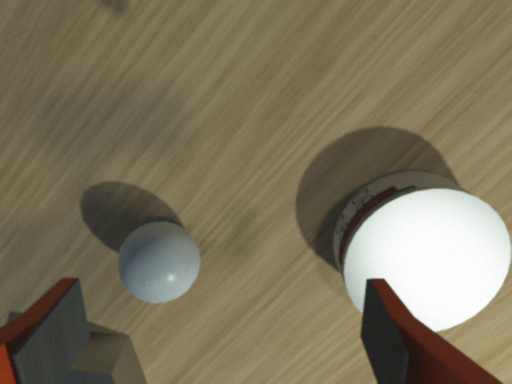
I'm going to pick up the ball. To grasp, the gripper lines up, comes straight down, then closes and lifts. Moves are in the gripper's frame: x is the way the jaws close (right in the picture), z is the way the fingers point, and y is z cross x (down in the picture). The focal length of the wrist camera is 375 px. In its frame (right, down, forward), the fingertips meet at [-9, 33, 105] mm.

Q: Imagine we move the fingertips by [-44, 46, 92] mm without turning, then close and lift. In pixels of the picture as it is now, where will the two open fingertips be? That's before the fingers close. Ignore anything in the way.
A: [91, 273] and [231, 273]

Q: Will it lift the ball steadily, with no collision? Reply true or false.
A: true

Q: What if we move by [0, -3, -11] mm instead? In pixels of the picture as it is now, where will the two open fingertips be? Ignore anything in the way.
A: [65, 323] and [375, 323]
